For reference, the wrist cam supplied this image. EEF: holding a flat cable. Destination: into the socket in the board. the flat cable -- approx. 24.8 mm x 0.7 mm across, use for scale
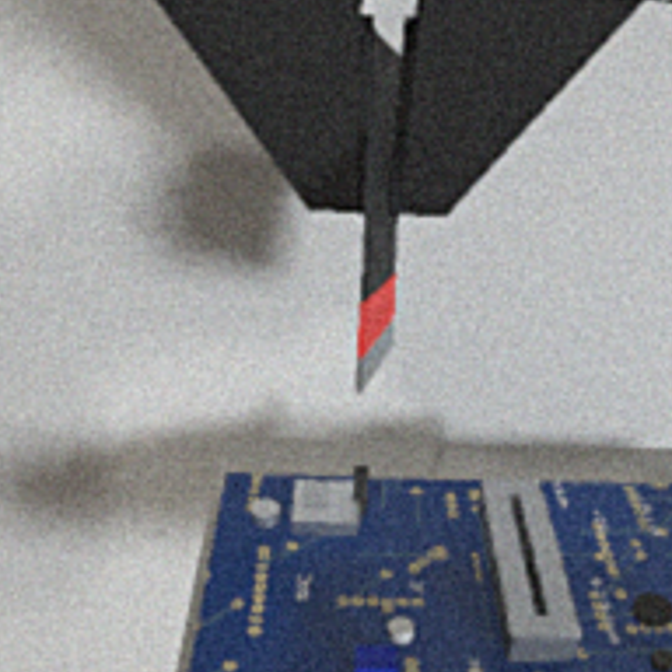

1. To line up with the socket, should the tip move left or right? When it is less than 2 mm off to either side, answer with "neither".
right
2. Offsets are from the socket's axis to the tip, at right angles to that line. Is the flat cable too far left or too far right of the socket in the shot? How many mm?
Left, 23 mm
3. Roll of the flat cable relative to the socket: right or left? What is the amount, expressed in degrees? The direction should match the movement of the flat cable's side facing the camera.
11 degrees left
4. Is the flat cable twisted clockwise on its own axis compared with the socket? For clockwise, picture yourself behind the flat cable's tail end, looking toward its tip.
yes
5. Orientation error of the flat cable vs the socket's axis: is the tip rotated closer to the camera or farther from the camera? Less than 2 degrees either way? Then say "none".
closer
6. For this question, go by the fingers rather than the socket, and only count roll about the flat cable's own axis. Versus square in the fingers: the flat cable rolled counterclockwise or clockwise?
clockwise
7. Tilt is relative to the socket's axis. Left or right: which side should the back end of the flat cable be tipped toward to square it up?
Right
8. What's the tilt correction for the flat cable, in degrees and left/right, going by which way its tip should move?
3° left
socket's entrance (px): [527, 549]
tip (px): [376, 367]
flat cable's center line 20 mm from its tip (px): [383, 202]
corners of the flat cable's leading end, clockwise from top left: [387, 346], [392, 346], [361, 393], [355, 392]
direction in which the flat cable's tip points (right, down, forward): [-0.04, 0.96, 0.29]
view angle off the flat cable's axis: 76 degrees
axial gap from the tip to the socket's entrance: 30 mm
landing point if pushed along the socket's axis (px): [364, 547]
